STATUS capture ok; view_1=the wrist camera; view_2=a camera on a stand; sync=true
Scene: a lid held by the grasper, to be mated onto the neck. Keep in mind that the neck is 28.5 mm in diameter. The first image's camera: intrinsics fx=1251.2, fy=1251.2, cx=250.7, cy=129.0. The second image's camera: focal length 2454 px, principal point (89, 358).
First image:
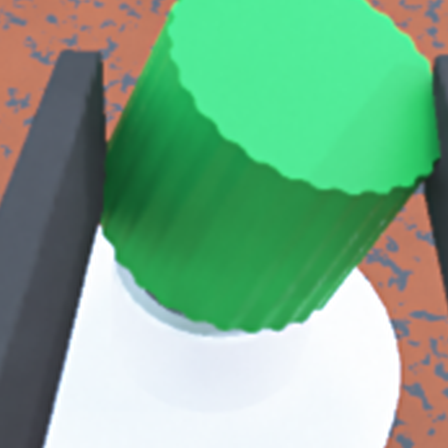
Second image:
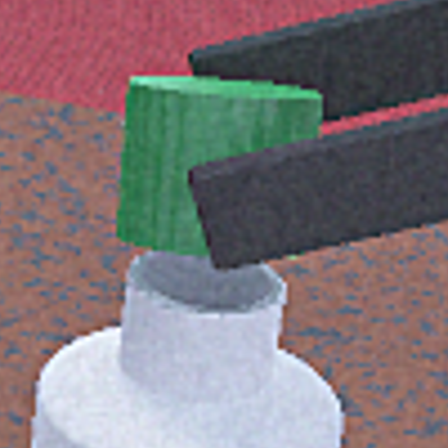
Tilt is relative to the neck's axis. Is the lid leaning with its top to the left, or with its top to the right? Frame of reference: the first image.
Top to the right
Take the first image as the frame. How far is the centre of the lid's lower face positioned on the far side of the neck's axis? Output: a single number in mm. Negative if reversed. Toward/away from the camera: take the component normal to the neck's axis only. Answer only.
0.0
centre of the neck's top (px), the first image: (217, 249)
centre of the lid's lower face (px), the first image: (223, 217)
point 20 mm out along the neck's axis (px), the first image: (227, 149)
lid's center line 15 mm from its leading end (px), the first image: (268, 143)
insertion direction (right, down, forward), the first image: [-0.08, 0.67, 0.74]
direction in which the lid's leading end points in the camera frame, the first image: [-0.38, 0.64, 0.67]
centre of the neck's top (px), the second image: (207, 278)
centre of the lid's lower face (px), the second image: (212, 243)
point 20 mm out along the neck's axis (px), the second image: (220, 177)
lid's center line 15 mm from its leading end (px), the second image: (219, 159)
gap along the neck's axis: 7.0 mm
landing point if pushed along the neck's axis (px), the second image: (207, 277)
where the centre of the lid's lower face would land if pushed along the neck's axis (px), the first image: (219, 249)
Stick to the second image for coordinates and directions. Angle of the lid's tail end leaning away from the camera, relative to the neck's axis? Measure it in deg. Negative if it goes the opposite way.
17.5
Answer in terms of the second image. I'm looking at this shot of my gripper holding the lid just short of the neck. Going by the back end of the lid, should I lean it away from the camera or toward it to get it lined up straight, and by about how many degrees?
Toward the camera, 17.5°
